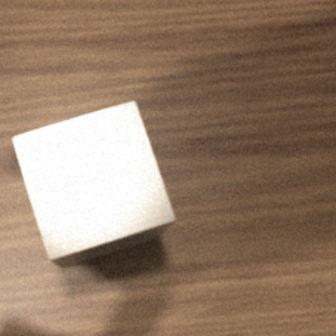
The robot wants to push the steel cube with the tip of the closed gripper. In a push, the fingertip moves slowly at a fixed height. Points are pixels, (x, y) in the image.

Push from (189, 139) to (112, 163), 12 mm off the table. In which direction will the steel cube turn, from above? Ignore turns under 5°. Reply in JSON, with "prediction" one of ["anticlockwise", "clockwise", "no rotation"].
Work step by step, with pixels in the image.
In the image, it goes mostly left.
The center of mass is at (94, 192). Projected to the push's height, it's at (95, 198).
The push's line passes above the center of mass.
Pushing left, above the center of mass, turns it counterclockwise.
Answer: {"prediction": "anticlockwise"}
